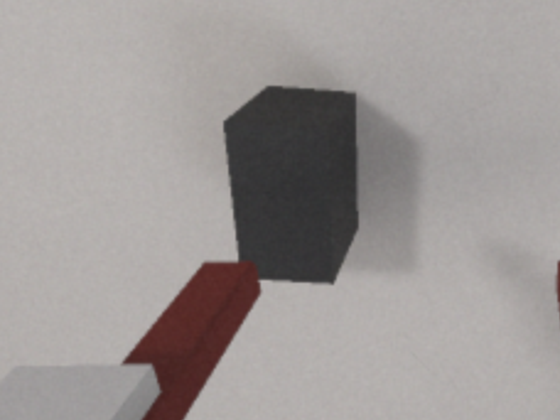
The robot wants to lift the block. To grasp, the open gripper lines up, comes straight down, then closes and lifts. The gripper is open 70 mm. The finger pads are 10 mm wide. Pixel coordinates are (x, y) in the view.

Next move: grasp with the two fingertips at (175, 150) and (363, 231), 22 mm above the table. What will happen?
It's held firmly, and lifts cleanly.
